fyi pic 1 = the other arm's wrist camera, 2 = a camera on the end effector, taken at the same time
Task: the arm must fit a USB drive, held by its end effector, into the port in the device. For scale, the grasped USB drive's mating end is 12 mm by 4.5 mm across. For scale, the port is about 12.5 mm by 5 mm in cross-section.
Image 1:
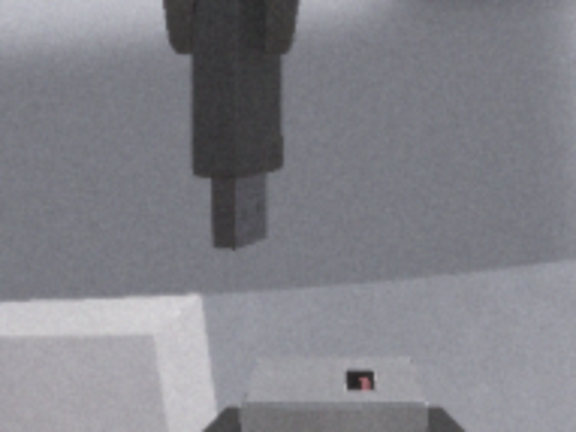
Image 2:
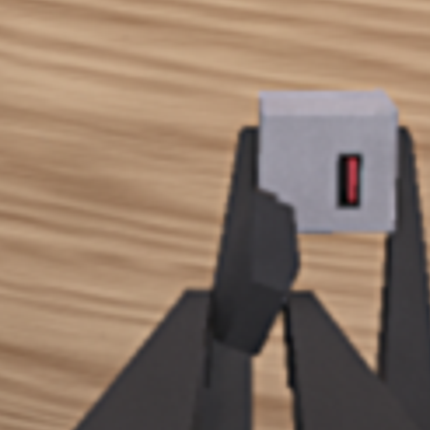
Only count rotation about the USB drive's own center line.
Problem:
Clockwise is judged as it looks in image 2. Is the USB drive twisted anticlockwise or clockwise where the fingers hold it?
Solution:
Clockwise
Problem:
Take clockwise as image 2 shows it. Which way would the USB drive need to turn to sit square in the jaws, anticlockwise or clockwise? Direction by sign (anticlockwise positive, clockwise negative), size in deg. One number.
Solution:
21
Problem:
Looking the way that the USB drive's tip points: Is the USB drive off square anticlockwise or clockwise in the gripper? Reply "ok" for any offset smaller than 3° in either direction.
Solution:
Clockwise
